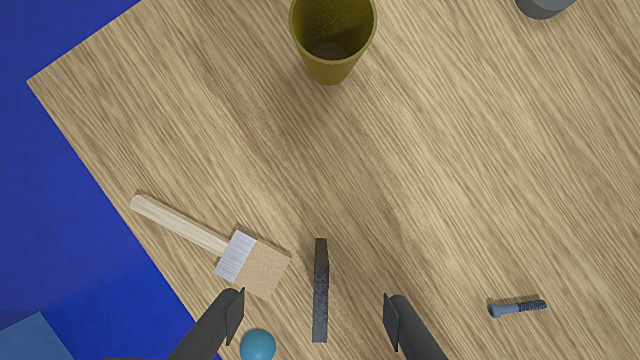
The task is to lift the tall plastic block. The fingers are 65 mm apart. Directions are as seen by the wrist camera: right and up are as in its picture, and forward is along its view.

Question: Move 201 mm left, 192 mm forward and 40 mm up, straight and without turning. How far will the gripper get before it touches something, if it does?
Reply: All the way

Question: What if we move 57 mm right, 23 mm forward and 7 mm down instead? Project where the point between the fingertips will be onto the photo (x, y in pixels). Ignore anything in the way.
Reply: (417, 299)

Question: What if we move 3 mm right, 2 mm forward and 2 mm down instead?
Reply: (319, 307)

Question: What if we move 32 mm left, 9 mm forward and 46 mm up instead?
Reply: (249, 203)

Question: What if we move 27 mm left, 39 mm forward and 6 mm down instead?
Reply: (270, 286)
